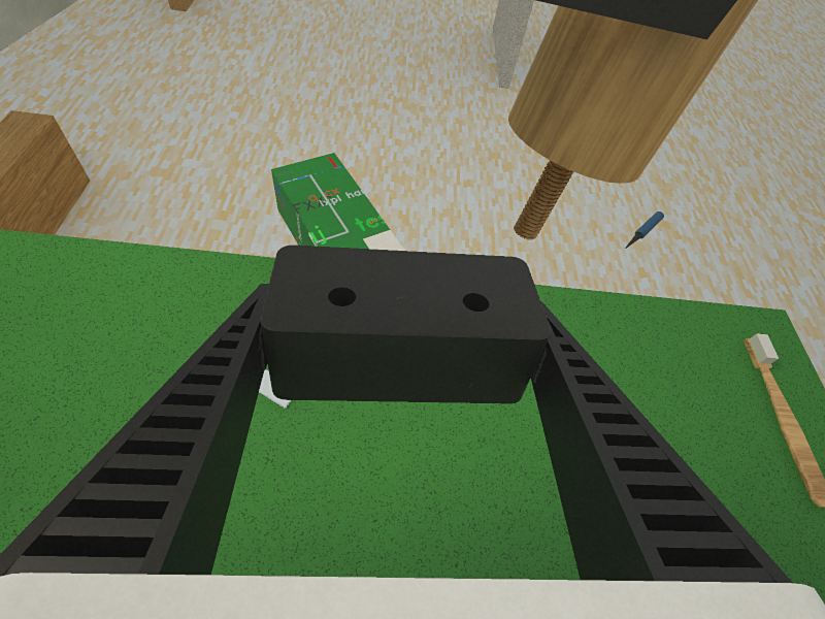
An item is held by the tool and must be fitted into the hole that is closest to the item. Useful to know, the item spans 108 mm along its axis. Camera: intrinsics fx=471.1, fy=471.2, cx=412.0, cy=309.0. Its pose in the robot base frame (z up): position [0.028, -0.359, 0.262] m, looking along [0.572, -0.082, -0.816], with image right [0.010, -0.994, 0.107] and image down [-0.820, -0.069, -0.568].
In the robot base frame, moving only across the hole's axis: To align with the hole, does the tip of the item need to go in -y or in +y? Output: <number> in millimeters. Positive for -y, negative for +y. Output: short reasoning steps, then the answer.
Move right ≈ -6.3 mm, along [-0.31, -0.95, 0.06]
Move away from the camera ≈ -8.1 mm, along [0.93, -0.32, -0.18]
y: -6.3 × -0.95 + -8.1 × -0.32 = 8.6 mm
Answer: -8.6
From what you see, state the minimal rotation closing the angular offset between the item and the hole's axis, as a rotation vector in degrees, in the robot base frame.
[-10, 1, 2]
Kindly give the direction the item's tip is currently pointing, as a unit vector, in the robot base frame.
[-0.17, 0.17, -0.97]
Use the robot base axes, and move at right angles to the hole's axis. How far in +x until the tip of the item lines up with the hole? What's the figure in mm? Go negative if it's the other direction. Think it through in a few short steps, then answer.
Move right ≈ -6.3 mm, along [-0.31, -0.95, 0.06]
Move away from the camera ≈ -8.1 mm, along [0.93, -0.32, -0.18]
x: -6.3 × -0.31 + -8.1 × 0.93 = -5.6 mm
Answer: -5.6
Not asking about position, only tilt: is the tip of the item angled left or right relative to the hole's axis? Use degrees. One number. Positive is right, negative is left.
-10
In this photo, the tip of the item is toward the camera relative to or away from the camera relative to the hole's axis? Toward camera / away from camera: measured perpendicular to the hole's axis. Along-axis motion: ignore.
away
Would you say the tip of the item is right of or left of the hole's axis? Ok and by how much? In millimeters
right, 6.3 mm
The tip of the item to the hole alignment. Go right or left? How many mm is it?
left, 6.3 mm
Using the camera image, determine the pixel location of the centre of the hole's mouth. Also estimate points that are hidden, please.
(475, 302)
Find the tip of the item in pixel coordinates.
(524, 232)
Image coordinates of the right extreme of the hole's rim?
(489, 306)
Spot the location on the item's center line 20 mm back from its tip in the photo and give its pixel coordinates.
(567, 155)
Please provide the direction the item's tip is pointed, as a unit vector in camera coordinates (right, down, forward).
[-0.28, 0.68, 0.68]
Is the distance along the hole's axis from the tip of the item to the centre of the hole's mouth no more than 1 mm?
no
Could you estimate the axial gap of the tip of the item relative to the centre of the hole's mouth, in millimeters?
18.0 mm
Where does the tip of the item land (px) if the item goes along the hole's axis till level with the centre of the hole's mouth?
(506, 289)
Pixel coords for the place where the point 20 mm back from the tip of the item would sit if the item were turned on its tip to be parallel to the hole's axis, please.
(551, 151)
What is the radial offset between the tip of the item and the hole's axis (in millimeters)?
10.3 mm
